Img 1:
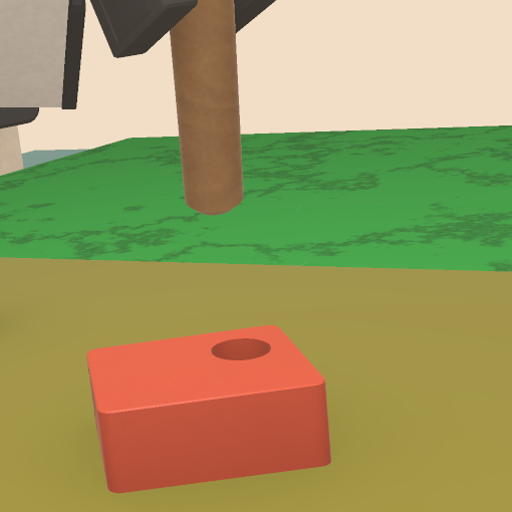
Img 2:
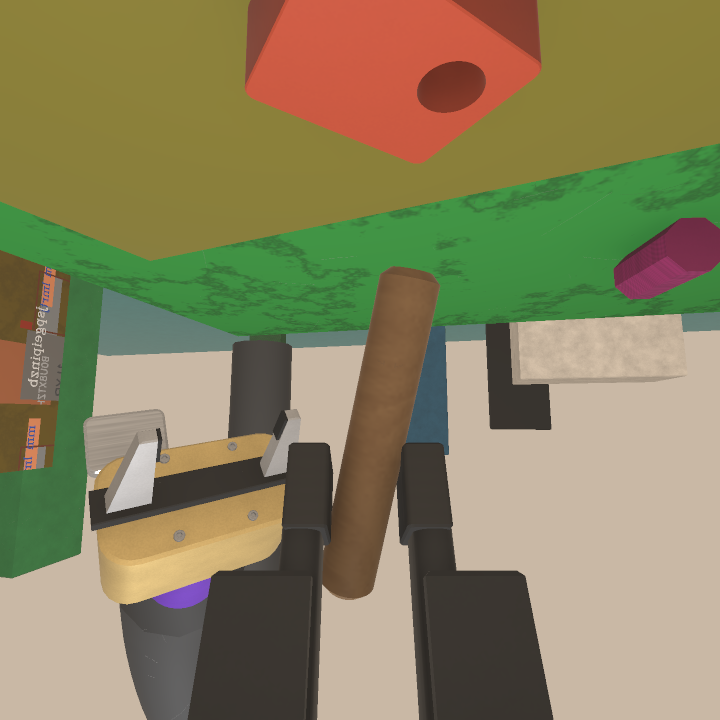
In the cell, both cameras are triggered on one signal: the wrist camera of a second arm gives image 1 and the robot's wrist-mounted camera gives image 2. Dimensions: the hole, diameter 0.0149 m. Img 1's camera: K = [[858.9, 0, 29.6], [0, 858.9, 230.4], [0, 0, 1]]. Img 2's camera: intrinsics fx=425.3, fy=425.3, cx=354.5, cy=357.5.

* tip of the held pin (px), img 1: x=214, y=204
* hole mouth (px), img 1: x=240, y=349
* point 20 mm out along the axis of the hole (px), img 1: x=233, y=273
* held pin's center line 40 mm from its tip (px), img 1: x=203, y=41
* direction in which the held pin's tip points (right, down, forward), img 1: [0.17, 0.84, 0.51]
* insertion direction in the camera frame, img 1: [0.14, 0.97, 0.21]
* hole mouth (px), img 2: x=450, y=89
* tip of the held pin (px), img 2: x=411, y=271
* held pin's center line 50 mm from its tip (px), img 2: x=366, y=484
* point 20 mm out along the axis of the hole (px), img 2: x=453, y=173
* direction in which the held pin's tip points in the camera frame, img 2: [0.20, -0.97, -0.11]
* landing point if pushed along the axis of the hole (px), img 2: x=408, y=105
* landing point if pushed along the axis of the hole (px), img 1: x=230, y=364
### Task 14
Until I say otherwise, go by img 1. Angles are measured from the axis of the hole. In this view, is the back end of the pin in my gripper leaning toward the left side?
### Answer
No
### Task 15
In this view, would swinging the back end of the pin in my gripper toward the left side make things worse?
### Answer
No
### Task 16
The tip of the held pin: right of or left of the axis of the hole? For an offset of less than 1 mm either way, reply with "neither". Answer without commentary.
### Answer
left
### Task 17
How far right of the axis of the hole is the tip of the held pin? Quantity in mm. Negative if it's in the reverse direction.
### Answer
-2.9
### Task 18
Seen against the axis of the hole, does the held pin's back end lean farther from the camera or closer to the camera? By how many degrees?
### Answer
closer, 18°
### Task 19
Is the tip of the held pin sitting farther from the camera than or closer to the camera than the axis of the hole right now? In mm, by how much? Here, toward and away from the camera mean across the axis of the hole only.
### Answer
closer, 9.6 mm
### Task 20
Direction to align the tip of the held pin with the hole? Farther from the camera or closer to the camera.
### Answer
farther
